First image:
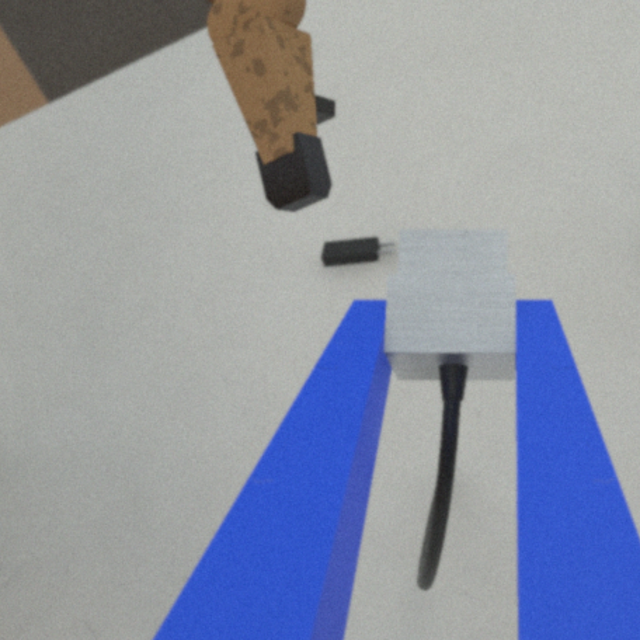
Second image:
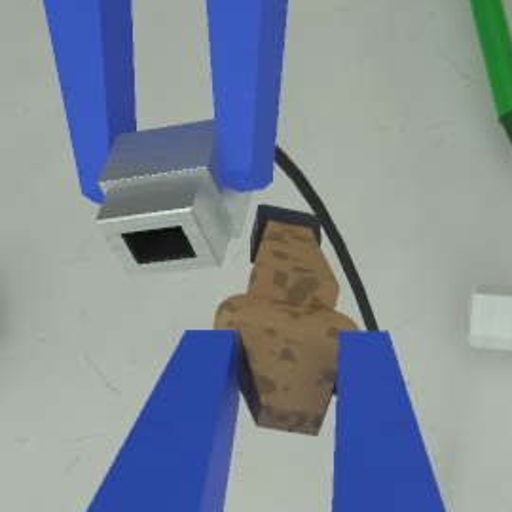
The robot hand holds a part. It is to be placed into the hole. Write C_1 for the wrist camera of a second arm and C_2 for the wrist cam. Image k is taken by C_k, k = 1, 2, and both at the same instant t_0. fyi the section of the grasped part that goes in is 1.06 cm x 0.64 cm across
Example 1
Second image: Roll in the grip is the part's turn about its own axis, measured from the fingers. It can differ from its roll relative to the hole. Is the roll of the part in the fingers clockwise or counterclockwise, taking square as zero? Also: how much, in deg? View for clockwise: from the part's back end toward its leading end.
clockwise, 14°

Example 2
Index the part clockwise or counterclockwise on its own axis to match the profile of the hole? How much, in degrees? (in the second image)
counterclockwise, 29°

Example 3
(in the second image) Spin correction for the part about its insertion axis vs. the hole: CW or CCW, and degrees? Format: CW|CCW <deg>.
CCW 29

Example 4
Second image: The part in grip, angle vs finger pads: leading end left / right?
left

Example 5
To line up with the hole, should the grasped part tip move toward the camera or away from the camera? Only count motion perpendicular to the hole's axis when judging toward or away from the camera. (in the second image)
away

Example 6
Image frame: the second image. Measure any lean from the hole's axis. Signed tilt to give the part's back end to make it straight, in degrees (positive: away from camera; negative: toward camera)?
+20°

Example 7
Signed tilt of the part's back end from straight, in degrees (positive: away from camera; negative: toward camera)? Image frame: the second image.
-20°

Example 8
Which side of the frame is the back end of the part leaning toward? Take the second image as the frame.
Right

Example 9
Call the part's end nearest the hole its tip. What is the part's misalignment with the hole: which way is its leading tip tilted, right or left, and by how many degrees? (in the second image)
Left, 5 degrees

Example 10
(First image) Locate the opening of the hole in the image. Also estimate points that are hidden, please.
(456, 245)

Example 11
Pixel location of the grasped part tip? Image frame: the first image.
(302, 203)

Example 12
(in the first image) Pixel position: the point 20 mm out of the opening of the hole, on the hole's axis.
(458, 152)

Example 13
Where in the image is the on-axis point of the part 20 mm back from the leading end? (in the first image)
(277, 100)

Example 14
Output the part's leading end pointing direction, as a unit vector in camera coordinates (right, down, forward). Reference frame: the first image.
[0.25, 0.97, -0.06]

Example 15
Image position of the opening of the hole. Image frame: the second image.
(158, 245)

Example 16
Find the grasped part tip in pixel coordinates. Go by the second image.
(284, 221)

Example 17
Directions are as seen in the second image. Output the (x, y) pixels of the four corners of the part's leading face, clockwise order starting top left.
(264, 204), (311, 213), (305, 239), (258, 229)

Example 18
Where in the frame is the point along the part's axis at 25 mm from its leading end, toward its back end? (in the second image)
(286, 292)

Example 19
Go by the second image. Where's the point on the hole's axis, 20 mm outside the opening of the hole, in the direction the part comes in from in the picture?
(133, 324)

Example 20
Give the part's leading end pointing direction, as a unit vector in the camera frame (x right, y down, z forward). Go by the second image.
[-0.06, -0.54, 0.84]

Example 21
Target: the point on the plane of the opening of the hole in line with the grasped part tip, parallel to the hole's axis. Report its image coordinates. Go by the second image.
(289, 200)

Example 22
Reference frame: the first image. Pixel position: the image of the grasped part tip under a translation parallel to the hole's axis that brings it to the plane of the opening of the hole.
(299, 231)

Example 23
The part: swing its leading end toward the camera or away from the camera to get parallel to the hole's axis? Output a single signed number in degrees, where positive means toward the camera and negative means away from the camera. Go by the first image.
12

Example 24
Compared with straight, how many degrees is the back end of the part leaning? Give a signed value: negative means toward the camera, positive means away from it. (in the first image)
-12°
